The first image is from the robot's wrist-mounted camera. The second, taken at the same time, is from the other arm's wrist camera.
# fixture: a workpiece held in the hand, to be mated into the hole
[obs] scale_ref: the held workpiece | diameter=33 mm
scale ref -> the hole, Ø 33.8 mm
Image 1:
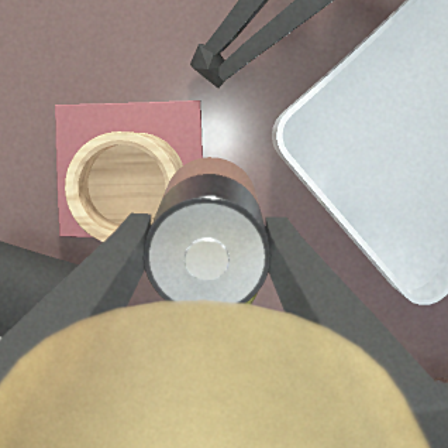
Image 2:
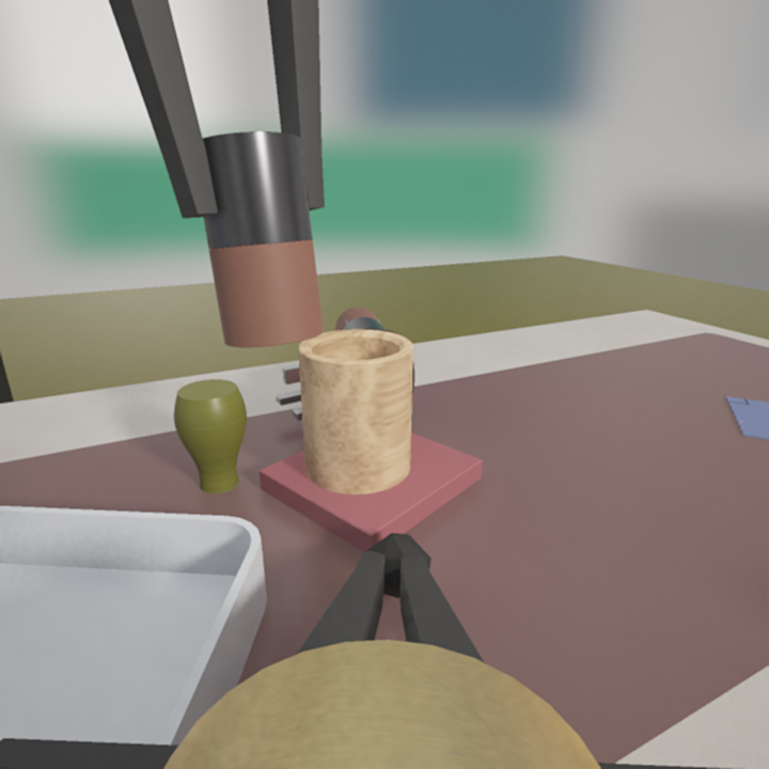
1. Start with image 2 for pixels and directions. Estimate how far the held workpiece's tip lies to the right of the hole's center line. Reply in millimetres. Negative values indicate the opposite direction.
-29
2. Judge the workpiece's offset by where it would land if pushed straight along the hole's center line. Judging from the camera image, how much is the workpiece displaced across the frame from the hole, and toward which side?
29 mm toward the left
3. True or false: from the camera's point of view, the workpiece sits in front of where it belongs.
True
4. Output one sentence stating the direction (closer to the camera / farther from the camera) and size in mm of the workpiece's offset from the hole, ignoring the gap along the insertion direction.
The workpiece is 18 mm closer to the camera.
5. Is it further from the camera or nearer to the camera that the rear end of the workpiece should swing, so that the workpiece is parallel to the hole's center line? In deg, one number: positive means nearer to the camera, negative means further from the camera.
6.3
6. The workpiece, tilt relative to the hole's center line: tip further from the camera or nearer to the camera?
Nearer
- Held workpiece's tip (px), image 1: (210, 202)
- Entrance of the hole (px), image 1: (120, 189)
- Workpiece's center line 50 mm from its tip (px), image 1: (207, 245)
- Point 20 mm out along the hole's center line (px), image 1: (111, 194)
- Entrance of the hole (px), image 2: (355, 344)
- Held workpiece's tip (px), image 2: (275, 337)
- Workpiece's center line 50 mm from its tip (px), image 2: (252, 179)
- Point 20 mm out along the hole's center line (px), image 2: (354, 292)
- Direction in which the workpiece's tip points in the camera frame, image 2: [0.09, 0.96, 0.27]
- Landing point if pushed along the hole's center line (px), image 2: (276, 363)
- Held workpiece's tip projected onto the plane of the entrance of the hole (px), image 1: (210, 199)
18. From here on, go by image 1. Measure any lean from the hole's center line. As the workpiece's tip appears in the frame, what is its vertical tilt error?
Tip tilted up
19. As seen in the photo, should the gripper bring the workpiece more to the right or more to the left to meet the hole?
It should bring it more to the left.
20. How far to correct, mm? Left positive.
34 mm
